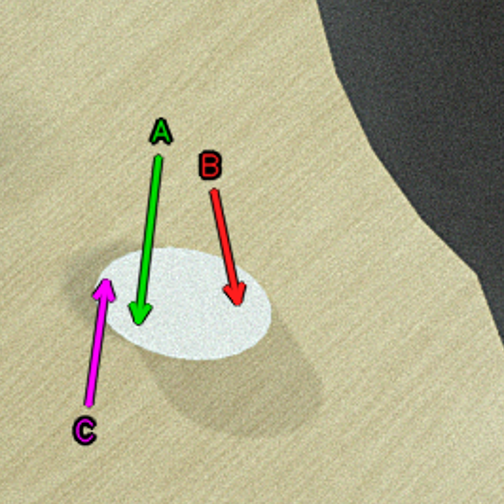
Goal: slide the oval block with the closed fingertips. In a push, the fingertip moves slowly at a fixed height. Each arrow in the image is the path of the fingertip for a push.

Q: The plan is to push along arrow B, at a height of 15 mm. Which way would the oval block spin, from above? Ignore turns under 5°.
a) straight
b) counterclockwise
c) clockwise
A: c
